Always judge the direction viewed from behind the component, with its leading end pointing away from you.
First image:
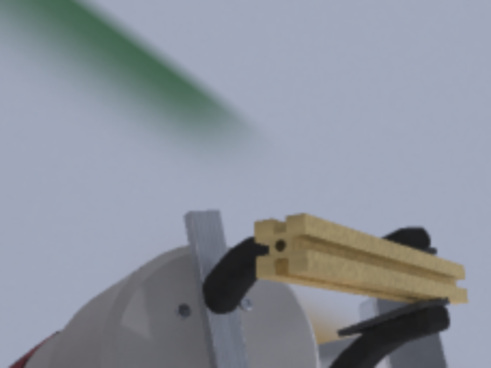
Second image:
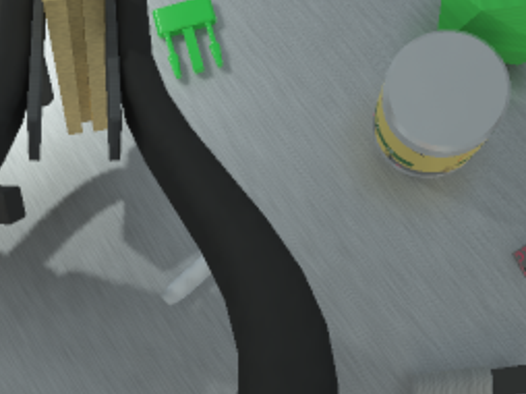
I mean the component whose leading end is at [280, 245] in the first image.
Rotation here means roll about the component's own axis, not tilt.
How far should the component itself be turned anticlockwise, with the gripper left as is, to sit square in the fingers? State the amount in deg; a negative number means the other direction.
-8
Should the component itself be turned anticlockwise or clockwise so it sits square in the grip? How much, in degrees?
8° clockwise
